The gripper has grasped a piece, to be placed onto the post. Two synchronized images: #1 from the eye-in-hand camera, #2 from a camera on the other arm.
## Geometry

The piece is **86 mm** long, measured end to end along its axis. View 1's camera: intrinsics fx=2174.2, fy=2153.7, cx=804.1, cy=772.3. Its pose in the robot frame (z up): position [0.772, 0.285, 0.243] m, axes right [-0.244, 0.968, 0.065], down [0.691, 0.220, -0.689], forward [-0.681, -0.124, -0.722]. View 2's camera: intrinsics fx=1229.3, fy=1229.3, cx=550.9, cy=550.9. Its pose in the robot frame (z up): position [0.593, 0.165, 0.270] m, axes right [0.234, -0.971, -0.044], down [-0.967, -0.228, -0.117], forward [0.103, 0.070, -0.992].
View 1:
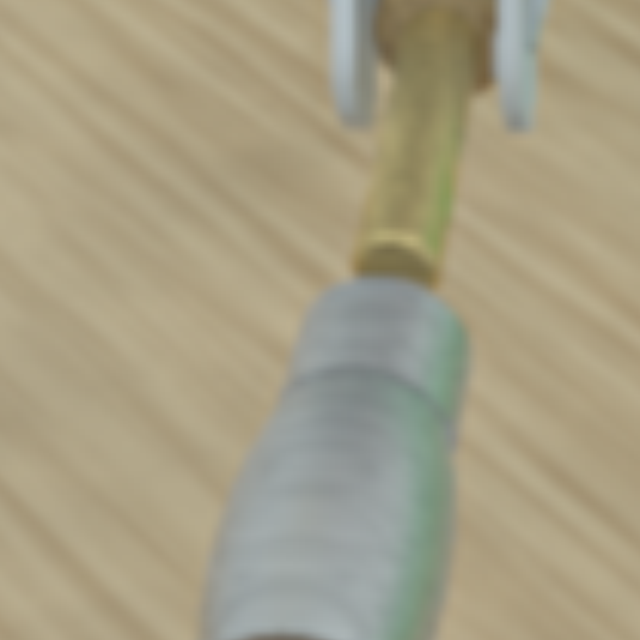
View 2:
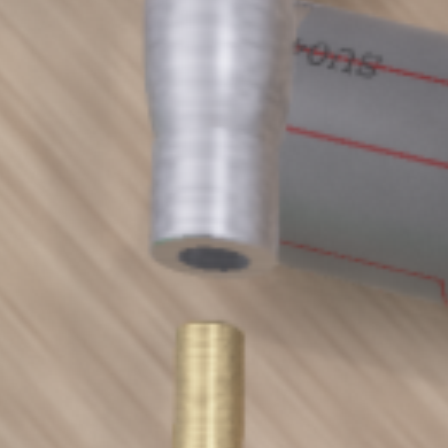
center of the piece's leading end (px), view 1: (387,348)
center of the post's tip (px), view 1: (395,273)
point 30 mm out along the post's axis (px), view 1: (350,499)
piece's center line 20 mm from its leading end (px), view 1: (349,496)
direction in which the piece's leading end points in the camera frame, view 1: [0.01, -0.72, 0.70]
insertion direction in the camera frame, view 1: [-0.01, -0.74, 0.67]
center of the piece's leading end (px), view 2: (213,259)
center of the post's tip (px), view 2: (210,329)
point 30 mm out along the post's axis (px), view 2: (215,84)
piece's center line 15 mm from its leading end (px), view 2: (217,136)
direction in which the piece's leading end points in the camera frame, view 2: [0.00, 0.99, -0.11]
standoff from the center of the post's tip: 8.9 mm
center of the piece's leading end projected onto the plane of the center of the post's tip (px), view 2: (212,332)
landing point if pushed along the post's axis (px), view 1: (399,287)
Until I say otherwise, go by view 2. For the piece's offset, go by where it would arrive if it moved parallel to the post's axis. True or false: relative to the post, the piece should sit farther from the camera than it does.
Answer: False
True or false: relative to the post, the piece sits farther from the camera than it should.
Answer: True
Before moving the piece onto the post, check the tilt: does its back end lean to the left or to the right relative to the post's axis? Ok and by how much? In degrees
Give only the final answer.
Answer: 1° right
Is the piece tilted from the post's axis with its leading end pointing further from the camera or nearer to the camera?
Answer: further
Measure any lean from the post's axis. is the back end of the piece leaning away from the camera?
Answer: no
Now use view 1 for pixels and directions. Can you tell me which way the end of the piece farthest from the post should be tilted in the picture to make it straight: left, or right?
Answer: Right
